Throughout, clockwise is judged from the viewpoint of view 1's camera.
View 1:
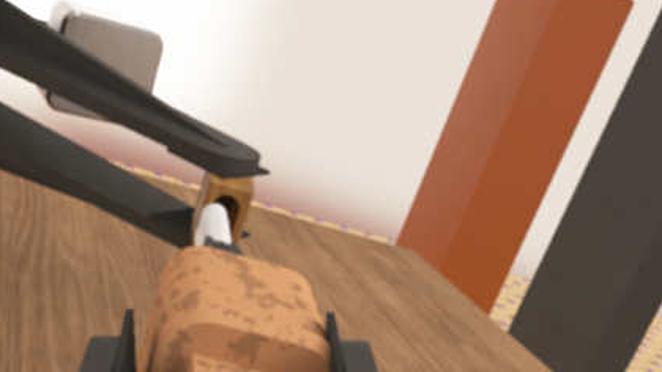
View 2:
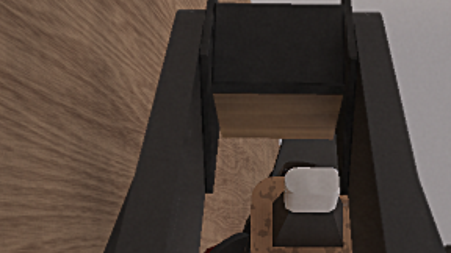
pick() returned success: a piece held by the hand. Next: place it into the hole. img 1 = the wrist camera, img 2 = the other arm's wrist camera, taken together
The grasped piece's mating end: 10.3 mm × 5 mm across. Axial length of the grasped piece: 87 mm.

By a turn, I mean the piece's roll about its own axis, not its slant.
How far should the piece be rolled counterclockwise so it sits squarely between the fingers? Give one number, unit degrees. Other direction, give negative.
16
